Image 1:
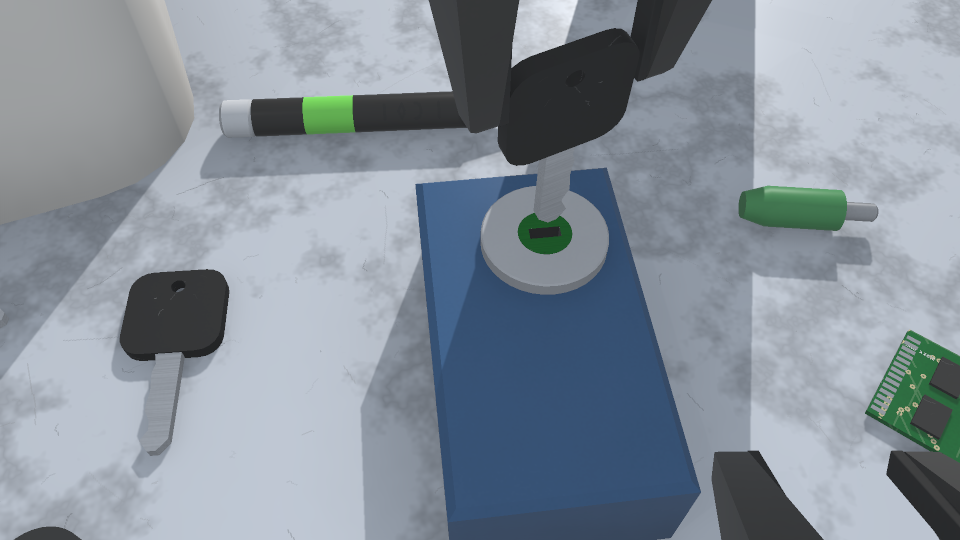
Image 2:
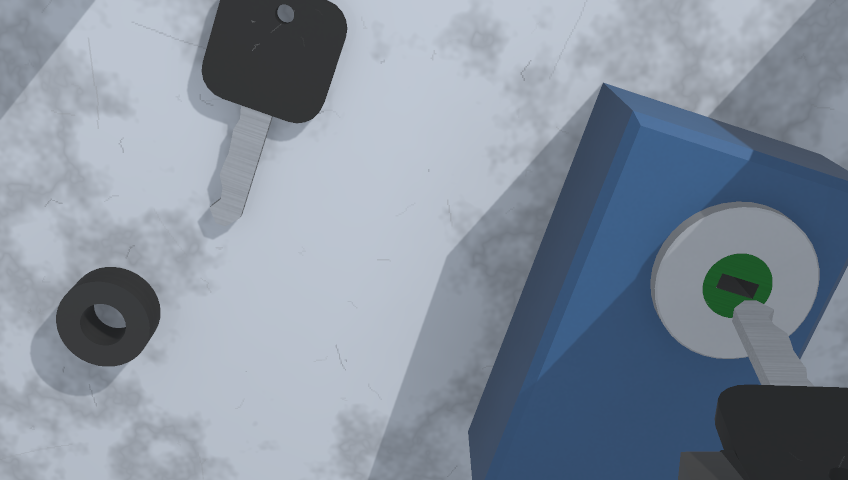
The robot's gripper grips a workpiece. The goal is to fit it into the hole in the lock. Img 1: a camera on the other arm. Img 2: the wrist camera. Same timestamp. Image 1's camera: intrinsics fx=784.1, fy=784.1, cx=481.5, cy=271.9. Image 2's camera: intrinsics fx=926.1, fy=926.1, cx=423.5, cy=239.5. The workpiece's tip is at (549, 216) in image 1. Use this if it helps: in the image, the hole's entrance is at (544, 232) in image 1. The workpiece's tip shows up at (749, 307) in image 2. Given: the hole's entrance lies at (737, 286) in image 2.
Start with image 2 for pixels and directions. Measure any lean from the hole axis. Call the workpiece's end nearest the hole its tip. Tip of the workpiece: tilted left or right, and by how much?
Right by 3°
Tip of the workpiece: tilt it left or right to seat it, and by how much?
Left by 3°
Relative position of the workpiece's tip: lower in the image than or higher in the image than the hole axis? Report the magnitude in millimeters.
lower, 1.1 mm
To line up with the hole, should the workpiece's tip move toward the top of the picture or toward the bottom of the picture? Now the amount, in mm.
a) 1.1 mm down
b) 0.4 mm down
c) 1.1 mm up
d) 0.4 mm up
c
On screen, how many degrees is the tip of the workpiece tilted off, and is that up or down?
7°, up
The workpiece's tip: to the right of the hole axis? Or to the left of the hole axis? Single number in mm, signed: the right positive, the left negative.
0.0
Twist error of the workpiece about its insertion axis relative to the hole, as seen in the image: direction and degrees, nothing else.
counterclockwise 18°
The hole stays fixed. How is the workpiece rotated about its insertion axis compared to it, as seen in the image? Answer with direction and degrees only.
counterclockwise 18 degrees
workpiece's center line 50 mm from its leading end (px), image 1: (571, 67)
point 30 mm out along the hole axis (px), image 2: (797, 357)
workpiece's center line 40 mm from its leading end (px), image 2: (820, 446)
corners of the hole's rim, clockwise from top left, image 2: (722, 273), (759, 284), (752, 298), (715, 287)
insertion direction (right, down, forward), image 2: [0.00, -0.33, 0.94]
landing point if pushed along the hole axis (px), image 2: (736, 291)
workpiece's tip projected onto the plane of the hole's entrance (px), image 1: (546, 235)
